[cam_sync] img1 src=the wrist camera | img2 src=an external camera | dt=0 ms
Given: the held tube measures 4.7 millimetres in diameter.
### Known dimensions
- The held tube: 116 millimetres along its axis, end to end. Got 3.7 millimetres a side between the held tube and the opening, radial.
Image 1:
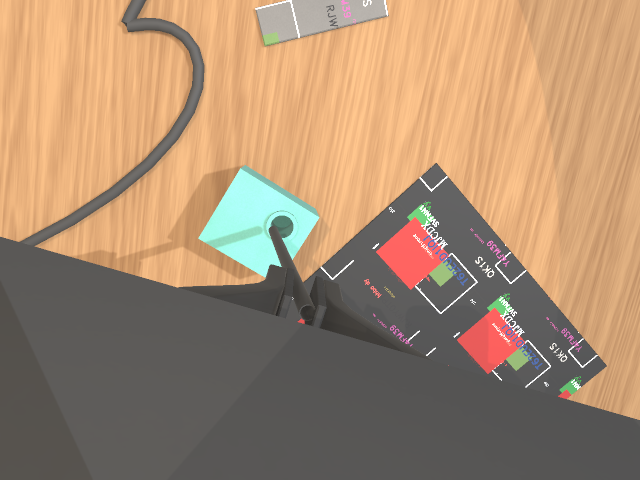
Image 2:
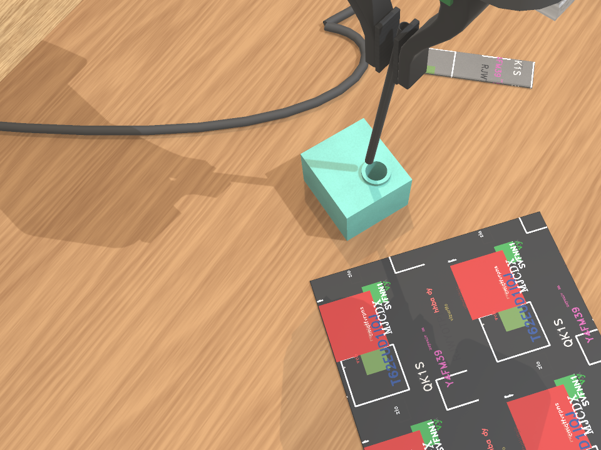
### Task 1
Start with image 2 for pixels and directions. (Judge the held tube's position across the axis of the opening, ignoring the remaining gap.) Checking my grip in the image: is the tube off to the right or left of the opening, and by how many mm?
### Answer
Left, 4.2 mm

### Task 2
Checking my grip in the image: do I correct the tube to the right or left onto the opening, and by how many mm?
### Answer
Right, 4.2 mm

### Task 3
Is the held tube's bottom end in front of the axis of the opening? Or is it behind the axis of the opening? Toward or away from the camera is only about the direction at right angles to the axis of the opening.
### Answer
Behind

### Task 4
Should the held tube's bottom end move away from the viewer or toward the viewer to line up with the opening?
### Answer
Toward

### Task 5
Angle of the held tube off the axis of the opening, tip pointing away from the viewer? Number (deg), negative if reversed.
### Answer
2

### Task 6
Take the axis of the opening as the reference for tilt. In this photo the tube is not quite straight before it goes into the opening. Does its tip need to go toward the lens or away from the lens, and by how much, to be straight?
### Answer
Toward the lens, 2°

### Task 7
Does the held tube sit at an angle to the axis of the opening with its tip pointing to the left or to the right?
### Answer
Left

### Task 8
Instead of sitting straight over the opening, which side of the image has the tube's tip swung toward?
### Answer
Left
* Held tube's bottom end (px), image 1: (273, 230)
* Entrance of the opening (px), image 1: (282, 226)
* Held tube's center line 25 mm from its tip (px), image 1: (277, 241)
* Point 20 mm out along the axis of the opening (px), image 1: (281, 234)
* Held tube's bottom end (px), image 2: (369, 160)
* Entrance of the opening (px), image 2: (376, 170)
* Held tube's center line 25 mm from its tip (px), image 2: (374, 138)
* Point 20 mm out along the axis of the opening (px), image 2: (377, 152)
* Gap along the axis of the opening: 8.8 mm
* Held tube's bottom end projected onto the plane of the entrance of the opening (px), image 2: (368, 168)
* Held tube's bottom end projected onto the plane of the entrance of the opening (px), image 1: (273, 227)

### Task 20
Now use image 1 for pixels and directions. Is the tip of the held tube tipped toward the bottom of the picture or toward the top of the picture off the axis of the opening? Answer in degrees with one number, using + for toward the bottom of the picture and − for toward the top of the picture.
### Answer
0

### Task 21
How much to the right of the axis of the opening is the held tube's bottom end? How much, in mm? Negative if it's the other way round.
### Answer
-4.5

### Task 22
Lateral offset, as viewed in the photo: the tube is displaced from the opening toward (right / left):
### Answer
Left
